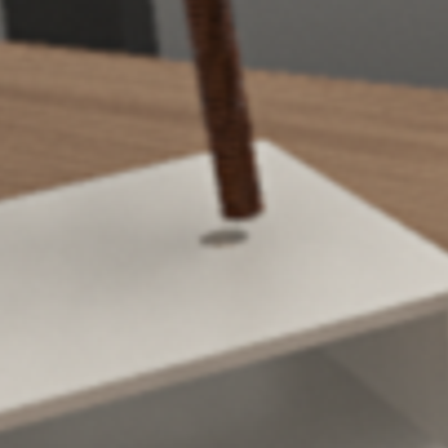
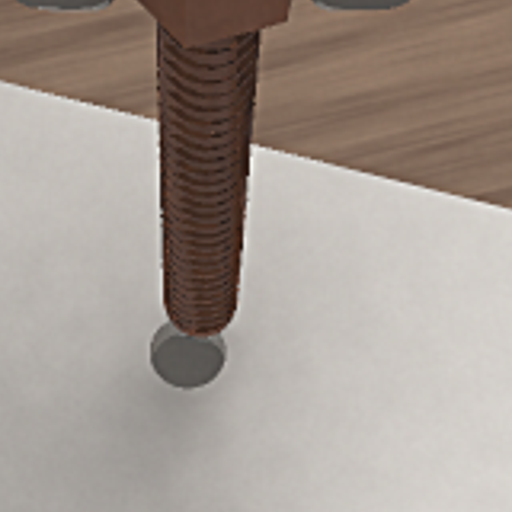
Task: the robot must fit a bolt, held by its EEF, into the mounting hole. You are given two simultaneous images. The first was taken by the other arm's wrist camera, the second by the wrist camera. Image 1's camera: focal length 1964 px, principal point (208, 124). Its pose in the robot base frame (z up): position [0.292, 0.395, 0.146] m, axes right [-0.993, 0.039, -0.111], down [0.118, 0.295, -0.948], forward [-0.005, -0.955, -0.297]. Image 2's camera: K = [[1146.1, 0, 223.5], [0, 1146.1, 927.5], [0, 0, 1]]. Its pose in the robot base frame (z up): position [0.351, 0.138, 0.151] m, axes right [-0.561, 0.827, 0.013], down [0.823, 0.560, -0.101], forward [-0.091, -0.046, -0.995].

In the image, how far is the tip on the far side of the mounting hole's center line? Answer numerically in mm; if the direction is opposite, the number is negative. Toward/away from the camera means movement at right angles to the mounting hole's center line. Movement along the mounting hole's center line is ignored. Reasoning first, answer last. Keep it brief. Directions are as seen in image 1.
Image 1: tip at (242, 213), mounting hole at (224, 237)
Image 2: tip at (200, 302), mounting hole at (187, 352)
Let g be the gap along the axis, d the offset away from image 1's camera, and s the offset to the right in image 1
s ≈ 3.5 mm
In image 1 it looks 3.6 mm out along the axis: 0.94 g + 0.35 d = 3.6
In image 2 it looks 1.5 mm across the axis (right is positive): -0.8 d + 0.6 s = 1.5
Solving: g = 3.6 mm, d = 0.8 mm
Final answer: 0.8
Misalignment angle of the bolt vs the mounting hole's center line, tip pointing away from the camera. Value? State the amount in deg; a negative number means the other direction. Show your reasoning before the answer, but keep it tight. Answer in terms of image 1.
If it were straight, the bolt would be seen about 70° from end-on
It's seen about 66° from end-on
Its upper end leans 70 - 66 = 4° nearer to the camera, so its tip points further from the camera
Final answer: 4
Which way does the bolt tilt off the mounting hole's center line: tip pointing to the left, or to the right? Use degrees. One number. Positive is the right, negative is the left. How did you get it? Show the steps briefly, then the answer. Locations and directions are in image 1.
Tip at (242, 213)
30 mm back along its center line: (213, 41)
If it were straight, that would be at (222, 36)
The difference has a component of 10.1 px to the left
At about 6.33 px/mm, that's 10.1 / 6.33 = 1.6 mm
Its upper end leans asin(1.6 / 30) = 3° that way, so its tip points to the right
Final answer: 3
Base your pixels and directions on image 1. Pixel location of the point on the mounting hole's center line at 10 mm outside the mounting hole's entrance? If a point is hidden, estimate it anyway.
(217, 180)
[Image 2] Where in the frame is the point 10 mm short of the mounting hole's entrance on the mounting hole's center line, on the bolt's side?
(185, 292)
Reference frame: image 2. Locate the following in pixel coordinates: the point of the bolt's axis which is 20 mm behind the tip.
(204, 175)
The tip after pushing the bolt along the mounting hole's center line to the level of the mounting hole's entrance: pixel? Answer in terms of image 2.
(200, 324)
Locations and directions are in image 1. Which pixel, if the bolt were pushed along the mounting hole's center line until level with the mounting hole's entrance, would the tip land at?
(245, 233)
